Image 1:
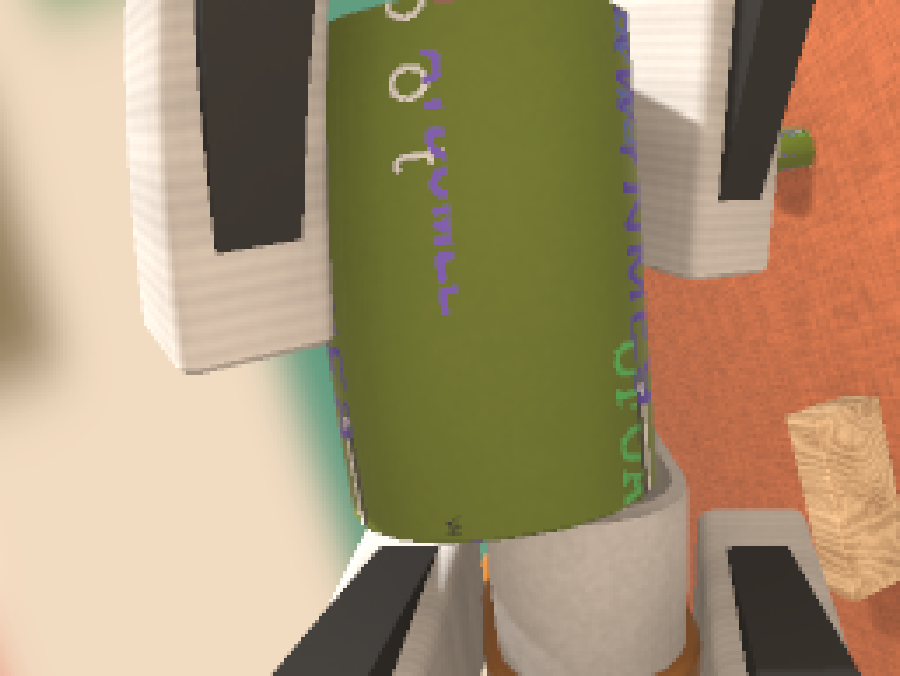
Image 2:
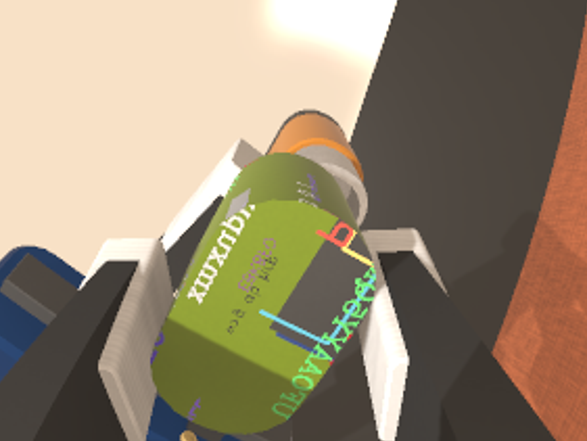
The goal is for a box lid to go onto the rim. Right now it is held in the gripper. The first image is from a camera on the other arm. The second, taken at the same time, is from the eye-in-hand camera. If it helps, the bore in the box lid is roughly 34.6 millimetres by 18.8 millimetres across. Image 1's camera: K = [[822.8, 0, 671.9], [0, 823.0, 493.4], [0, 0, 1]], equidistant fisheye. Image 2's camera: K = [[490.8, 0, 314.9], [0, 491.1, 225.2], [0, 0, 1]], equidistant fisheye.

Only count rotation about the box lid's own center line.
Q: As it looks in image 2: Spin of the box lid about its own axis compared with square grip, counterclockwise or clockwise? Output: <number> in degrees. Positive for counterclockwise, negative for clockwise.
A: -31.9

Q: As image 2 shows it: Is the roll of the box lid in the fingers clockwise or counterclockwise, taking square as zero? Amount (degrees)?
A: Clockwise, 31.9°
